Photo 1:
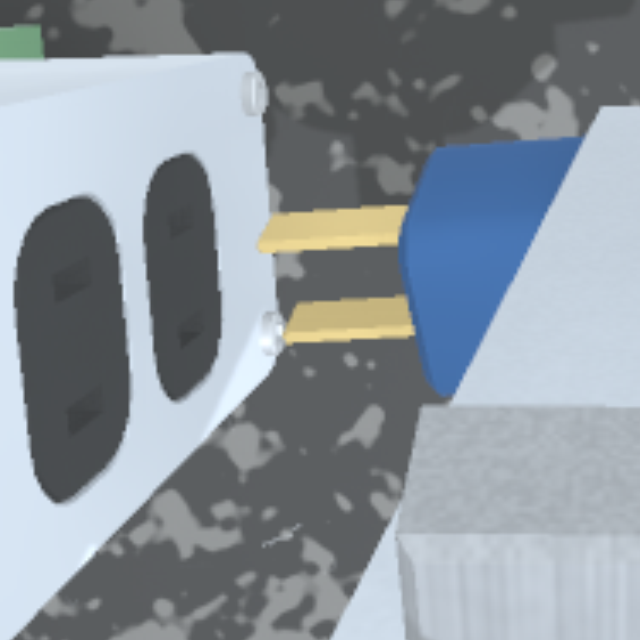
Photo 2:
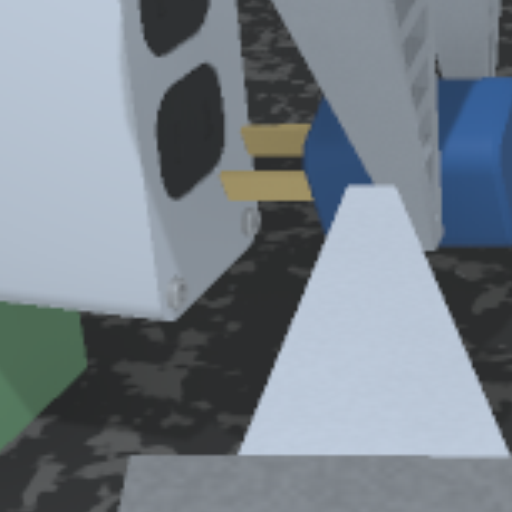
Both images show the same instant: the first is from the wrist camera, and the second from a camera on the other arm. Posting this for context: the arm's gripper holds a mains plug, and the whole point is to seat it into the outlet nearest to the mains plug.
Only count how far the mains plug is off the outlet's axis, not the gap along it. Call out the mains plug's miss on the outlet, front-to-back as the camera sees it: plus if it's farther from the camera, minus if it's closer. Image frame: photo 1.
+5.3 mm
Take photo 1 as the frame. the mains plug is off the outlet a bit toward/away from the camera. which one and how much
away, 5.3 mm
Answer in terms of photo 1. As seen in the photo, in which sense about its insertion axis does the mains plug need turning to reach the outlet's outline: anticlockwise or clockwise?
clockwise
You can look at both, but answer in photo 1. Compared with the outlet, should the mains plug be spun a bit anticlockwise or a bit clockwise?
clockwise
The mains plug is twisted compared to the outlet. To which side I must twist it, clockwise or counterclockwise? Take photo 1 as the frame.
Clockwise
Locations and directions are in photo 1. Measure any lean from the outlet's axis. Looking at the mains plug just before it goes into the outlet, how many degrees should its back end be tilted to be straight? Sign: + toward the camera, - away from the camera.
-4°
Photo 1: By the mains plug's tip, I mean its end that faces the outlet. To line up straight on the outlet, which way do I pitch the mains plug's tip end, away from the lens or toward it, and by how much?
Toward the lens, 4°
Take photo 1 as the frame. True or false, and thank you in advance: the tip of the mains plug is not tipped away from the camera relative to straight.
False
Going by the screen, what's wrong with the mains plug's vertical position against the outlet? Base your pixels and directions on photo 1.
It's low
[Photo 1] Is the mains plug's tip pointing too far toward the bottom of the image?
Yes
